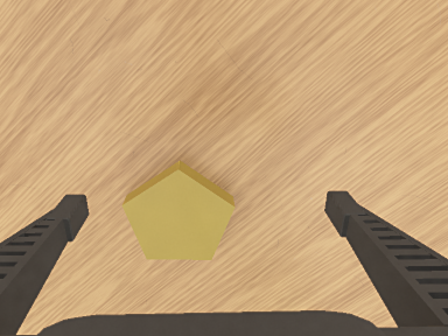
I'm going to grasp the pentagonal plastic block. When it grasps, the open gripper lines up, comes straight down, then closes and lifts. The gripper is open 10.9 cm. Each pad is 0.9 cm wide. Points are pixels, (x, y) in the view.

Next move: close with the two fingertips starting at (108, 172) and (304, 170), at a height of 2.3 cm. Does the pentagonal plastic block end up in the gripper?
No
